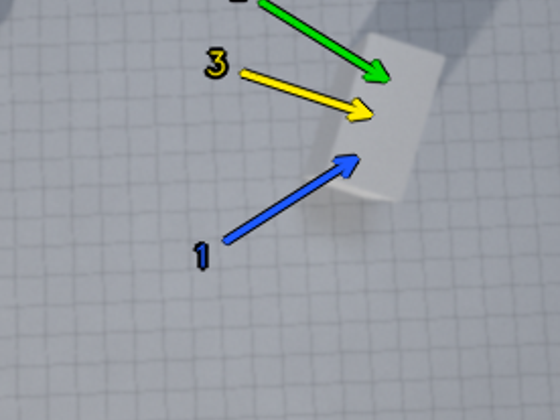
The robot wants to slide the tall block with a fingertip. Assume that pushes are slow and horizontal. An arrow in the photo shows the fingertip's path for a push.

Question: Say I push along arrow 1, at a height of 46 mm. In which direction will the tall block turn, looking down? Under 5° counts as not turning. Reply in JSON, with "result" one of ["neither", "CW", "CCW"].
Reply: {"result": "CCW"}

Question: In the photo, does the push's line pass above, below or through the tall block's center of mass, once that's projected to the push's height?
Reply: Below it

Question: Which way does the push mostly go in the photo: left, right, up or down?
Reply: right

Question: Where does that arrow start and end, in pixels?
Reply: From (226, 240) to (354, 159)
